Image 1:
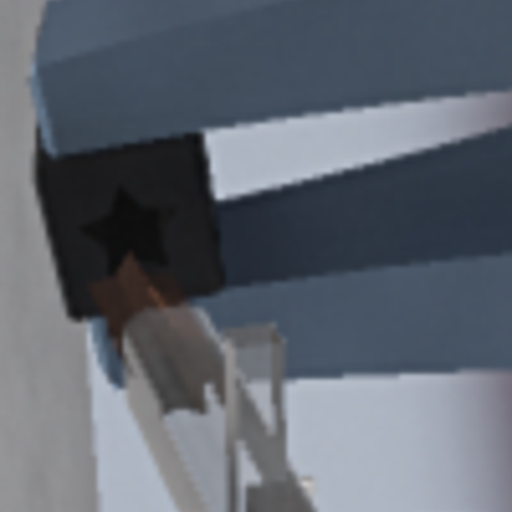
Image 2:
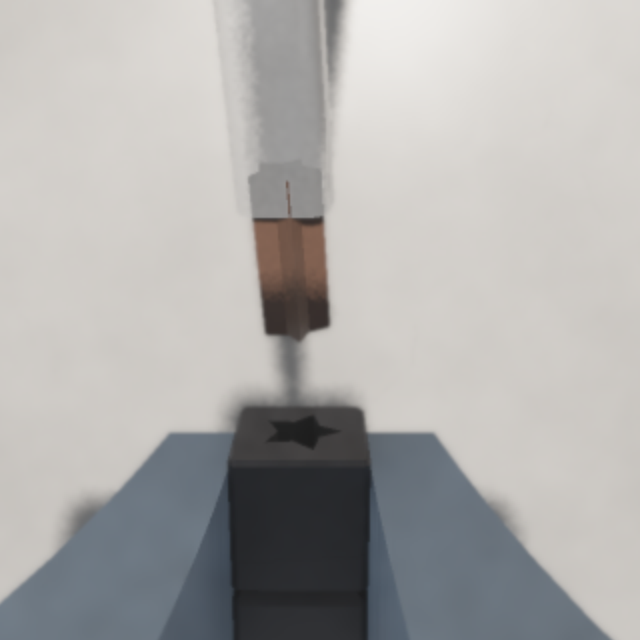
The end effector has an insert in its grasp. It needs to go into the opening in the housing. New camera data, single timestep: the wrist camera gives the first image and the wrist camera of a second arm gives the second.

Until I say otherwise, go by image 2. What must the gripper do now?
Tilt the insert's back end 4° to the right and 11° further from the camera, pivoting on its leading end. Turn it 10° anticlockwise, as seen from its back end. Then slide it straight in.
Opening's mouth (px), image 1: [130, 233]
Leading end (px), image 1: [130, 291]
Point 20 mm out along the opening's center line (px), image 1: [135, 352]
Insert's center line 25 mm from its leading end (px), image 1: [222, 468]
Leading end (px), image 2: [296, 327]
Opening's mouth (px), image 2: [300, 431]
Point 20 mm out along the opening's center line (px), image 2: [299, 207]
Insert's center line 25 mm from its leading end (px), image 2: [271, 23]
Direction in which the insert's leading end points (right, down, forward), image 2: [0.06, 0.90, 0.43]
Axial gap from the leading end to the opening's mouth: 9.6 mm
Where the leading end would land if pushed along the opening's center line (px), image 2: [297, 430]
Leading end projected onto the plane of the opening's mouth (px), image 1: [128, 238]
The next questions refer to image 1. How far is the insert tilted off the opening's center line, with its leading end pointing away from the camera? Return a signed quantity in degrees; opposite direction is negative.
-1
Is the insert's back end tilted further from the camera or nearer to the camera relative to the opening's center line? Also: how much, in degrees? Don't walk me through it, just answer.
Further, 1°
